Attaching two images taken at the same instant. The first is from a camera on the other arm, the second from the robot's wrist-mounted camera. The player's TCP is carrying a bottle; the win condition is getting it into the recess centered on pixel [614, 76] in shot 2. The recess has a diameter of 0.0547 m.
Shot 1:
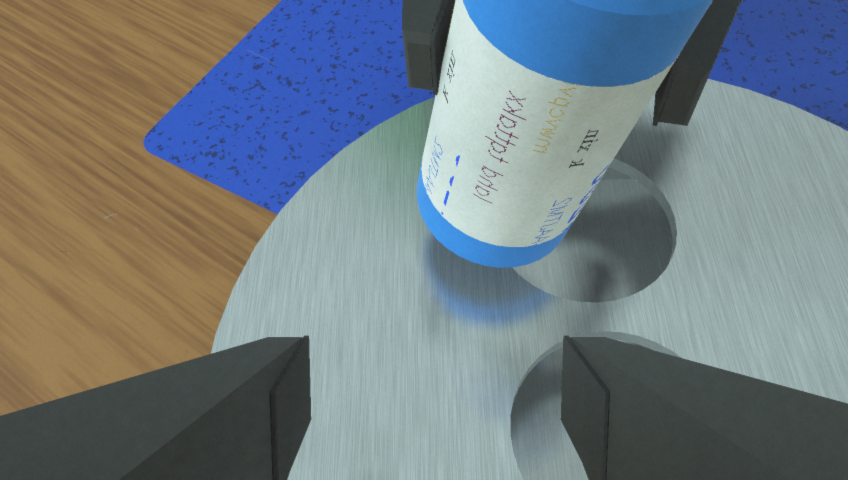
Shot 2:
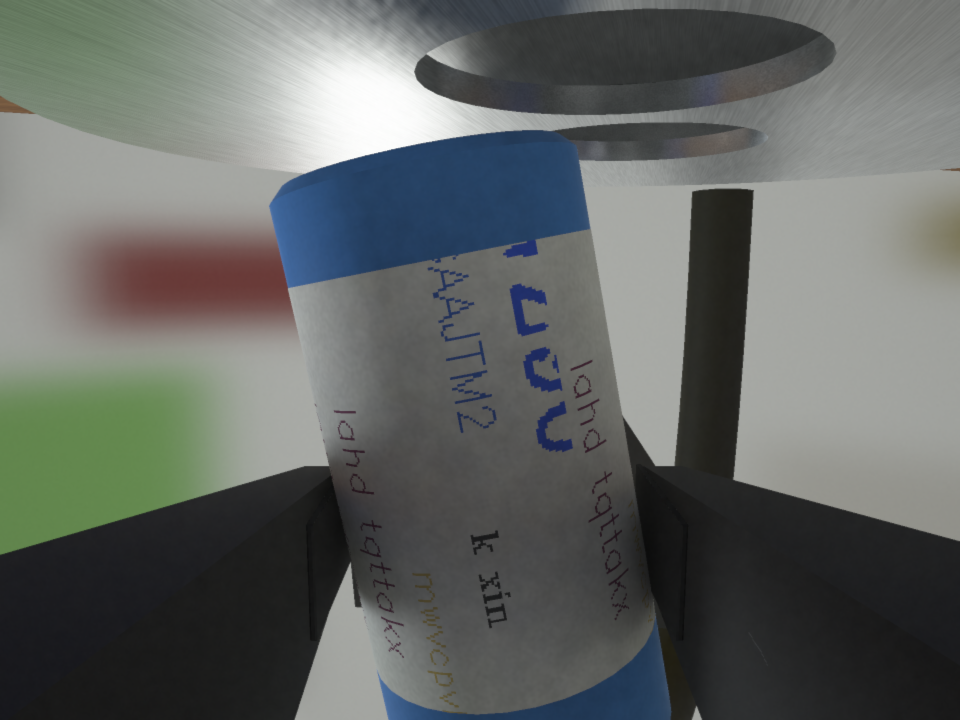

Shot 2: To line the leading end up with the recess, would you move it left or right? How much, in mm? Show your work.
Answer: Leading end at (422, 166), recess at (614, 76)
Gap along the axis ≈ 11.2 mm
Pushed straight in, it lands at (421, 86)
Its miss has a component of 193.0 px left
Scale that way ≈ 7.09 px/mm
Offset = 193.0 / 7.09 = 27.2 mm
Answer: right, 27.2 mm
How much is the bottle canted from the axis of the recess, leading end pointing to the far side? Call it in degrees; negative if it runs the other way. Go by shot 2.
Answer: -1
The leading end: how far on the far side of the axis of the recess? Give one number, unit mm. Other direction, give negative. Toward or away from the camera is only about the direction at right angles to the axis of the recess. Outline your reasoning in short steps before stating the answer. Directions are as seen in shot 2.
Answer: Shot 2: leading end at (422, 166), recess at (614, 76)
Shot 1: leading end at (493, 201), recess at (583, 221)
Let g be the gap along the axis, d the offset away from shot 2's camera, and s the offset to the right in shot 2
s ≈ -27.2 mm
In shot 2 it looks 11.2 mm out along the axis: 0.97 g + 0.22 d + 0.03 s = 11.2
In shot 1 it looks -0.4 mm out along the axis: 0.58 g - 0.81 d + 0.11 s = -0.4
Solving: g = 11.3 mm, d = 4.9 mm
Answer: 4.9
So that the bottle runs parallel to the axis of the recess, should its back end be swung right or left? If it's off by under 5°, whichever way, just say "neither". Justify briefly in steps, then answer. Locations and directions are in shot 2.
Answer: Leading end at (422, 166)
50 mm back along its center line: (486, 486)
If it were straight, that would be at (425, 492)
The difference has a component of 60.0 px right
At about 6.33 px/mm, that's 60.0 / 6.33 = 9.5 mm
Its back end leans asin(9.5 / 50) = 11° that way, so its leading end points left
Answer: left
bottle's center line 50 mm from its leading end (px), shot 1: (541, 81)
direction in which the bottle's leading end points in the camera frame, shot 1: [-0.13, 0.49, 0.86]
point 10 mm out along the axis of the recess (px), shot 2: (612, 151)
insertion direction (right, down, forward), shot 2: [0.00, -0.99, -0.14]
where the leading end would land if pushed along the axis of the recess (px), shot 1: (491, 222)
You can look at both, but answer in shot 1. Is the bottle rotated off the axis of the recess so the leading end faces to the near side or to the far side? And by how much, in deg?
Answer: far side, 1°
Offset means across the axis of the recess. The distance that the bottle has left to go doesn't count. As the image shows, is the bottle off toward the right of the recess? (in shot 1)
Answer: No
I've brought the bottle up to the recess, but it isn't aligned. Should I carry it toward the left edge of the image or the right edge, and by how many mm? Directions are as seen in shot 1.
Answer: The right edge, 27.1 mm
